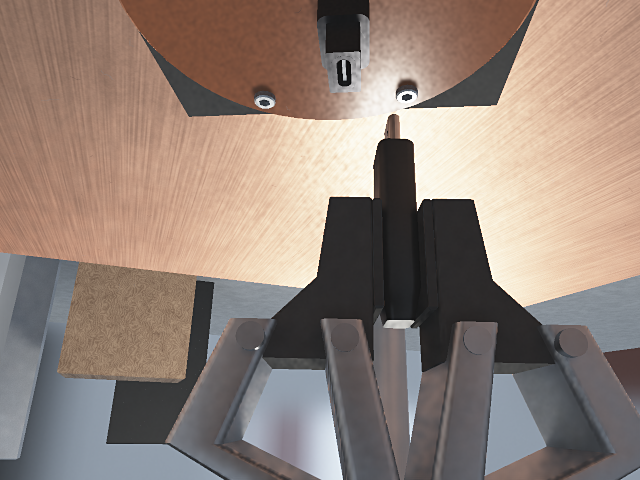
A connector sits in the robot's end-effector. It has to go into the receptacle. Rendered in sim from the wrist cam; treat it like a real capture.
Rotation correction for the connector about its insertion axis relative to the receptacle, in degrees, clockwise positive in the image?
-5
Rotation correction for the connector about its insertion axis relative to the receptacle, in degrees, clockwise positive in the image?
-5
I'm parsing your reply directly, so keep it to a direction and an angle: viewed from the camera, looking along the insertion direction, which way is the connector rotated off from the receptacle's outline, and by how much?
clockwise 5°
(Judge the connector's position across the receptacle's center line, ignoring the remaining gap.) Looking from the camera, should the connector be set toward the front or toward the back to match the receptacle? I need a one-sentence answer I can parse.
It should be set toward the front.
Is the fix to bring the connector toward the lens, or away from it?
Toward the lens, 3.1 mm.
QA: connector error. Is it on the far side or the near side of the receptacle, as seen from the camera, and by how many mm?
Far side, 3.1 mm
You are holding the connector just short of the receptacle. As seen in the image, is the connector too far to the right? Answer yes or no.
Yes
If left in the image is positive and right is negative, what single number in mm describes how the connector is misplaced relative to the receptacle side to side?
-10.1 mm
